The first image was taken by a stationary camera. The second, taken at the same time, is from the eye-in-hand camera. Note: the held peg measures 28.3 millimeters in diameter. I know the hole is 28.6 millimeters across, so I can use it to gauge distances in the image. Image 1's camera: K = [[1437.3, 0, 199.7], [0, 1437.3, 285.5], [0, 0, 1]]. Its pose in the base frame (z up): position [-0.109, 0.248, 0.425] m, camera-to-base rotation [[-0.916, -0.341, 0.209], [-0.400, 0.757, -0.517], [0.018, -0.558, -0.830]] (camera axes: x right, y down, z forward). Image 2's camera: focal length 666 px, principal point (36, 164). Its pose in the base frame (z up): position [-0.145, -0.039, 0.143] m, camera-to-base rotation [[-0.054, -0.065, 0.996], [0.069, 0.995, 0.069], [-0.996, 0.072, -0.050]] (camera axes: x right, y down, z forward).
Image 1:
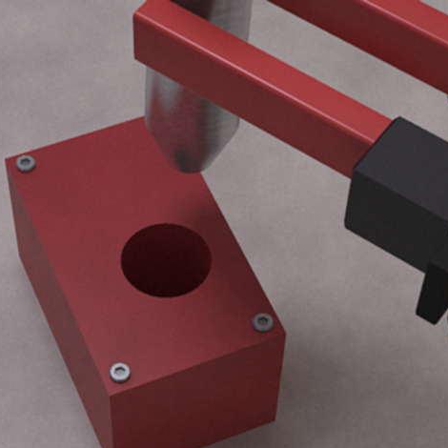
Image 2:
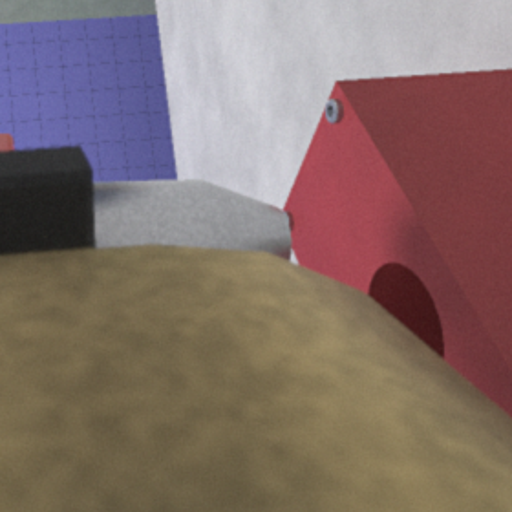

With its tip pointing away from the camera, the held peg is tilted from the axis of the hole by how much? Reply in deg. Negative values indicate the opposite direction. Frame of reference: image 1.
-2

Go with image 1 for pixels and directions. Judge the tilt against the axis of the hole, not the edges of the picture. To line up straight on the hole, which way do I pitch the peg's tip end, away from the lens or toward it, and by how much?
Away from the lens, 2°

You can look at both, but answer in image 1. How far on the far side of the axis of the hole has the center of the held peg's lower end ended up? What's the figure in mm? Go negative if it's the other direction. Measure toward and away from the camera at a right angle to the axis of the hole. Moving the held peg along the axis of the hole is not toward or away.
+20

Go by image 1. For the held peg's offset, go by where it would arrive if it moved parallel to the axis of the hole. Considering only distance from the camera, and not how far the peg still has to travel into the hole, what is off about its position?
It is too far from the camera

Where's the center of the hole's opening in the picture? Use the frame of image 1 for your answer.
(166, 259)

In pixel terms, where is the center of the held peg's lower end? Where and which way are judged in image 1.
(189, 154)

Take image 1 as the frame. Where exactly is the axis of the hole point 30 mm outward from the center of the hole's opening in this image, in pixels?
(165, 201)

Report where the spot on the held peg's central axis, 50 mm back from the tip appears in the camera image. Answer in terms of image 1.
(197, 34)

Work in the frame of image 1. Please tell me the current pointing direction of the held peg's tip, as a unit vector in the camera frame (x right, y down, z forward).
[-0.05, 0.59, 0.81]

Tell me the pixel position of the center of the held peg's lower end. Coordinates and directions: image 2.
(276, 240)

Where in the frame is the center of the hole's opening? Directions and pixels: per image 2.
(402, 325)

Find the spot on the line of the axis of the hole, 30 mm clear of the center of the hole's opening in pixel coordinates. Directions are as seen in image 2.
(272, 337)

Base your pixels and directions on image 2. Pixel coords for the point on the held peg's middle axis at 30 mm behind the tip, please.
(144, 244)

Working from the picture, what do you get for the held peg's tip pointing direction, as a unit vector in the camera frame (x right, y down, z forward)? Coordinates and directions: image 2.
[1.00, -0.02, 0.07]

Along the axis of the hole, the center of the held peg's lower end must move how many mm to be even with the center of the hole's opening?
27 mm

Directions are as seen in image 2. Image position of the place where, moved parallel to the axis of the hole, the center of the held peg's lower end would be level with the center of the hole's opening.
(394, 231)

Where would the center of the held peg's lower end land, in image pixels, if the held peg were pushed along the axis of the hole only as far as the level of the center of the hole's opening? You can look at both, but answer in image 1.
(188, 208)
